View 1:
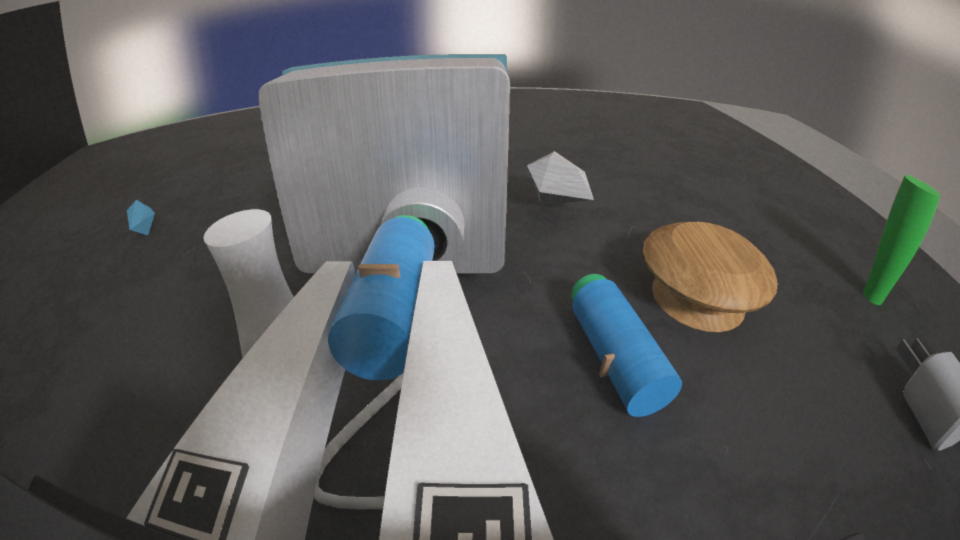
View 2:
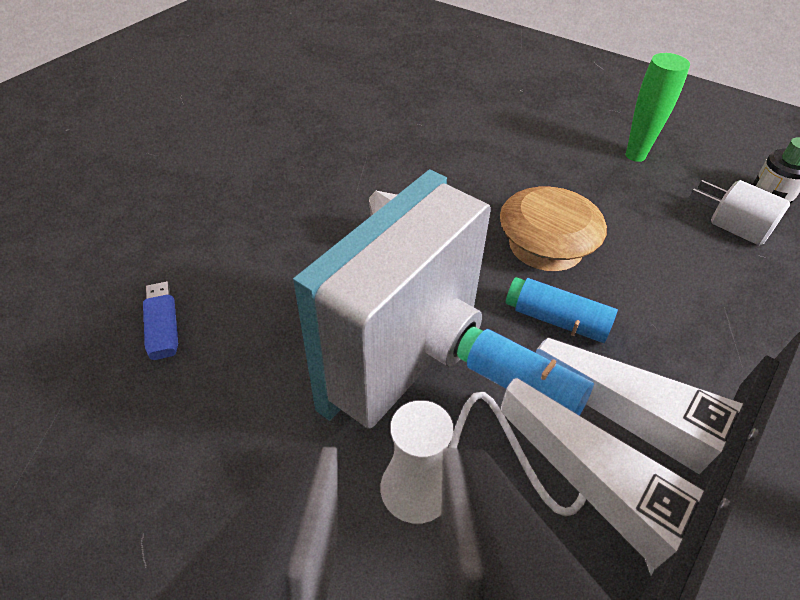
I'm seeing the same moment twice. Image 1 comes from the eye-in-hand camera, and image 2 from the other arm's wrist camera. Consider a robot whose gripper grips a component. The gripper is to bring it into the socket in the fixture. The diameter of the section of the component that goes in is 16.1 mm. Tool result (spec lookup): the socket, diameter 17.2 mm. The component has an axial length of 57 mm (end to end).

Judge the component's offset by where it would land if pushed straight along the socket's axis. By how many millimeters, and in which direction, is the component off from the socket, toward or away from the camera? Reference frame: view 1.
2.7 mm toward the camera
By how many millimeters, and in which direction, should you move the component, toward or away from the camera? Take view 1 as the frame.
2.7 mm away from the camera
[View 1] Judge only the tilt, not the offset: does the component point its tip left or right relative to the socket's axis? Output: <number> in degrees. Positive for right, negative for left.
1
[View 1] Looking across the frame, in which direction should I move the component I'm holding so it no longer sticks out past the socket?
To the right.
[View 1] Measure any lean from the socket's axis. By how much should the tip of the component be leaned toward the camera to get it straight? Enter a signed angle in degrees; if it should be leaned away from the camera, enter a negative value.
5°
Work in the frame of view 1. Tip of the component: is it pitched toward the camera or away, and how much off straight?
Away, 5°
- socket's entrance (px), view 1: (419, 241)
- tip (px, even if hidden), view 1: (406, 236)
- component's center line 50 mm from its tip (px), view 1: (376, 329)
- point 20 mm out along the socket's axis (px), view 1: (412, 276)
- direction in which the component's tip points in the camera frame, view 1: [0.00, -0.51, 0.86]
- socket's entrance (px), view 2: (464, 339)
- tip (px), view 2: (466, 342)
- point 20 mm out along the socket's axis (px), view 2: (501, 361)
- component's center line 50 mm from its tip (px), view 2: (567, 395)
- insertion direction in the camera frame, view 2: [-0.79, -0.47, 0.39]
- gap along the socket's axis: 2.9 mm
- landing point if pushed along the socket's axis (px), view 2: (461, 339)
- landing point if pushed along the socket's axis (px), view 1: (408, 231)
